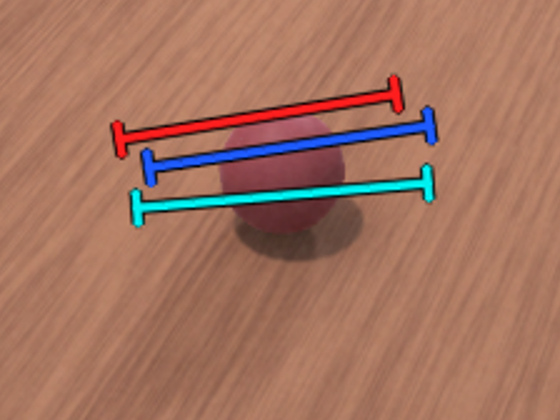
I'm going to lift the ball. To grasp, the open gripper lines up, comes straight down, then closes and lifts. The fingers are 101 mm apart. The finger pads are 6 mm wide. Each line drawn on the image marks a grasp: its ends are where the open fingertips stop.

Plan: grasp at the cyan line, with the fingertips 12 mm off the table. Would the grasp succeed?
Yes
